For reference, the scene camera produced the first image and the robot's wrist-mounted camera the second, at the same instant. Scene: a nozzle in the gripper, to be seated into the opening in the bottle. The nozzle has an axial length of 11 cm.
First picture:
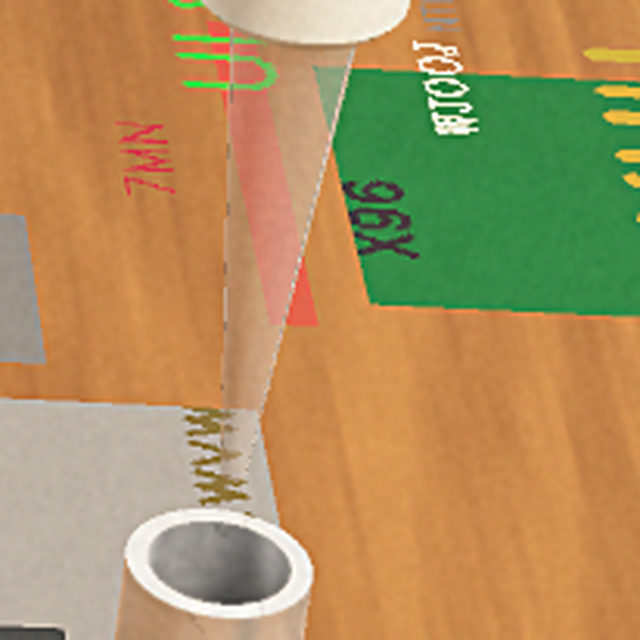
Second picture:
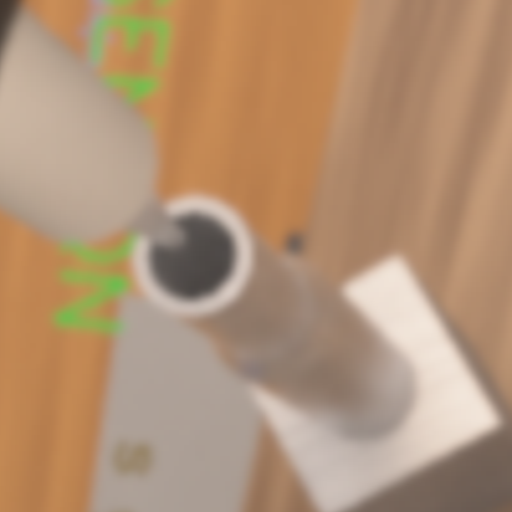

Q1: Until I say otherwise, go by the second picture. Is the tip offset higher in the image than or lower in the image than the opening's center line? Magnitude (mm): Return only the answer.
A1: 0.4 mm higher

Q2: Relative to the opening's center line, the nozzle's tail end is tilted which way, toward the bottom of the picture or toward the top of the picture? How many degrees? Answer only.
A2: 0°
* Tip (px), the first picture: (232, 474)
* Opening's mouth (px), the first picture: (219, 562)
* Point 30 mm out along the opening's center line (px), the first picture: (277, 136)
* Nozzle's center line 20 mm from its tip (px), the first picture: (272, 188)
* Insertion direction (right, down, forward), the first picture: [-0.06, 0.88, 0.48]
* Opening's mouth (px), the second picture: (192, 256)
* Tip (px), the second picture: (176, 239)
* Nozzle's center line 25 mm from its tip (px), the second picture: (107, 186)
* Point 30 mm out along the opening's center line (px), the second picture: (112, 194)
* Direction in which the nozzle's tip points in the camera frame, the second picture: [0.36, 0.16, 0.92]
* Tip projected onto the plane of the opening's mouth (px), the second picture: (192, 252)
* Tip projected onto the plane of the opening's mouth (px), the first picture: (220, 566)

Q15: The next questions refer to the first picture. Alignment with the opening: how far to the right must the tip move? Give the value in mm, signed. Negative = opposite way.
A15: -0.1
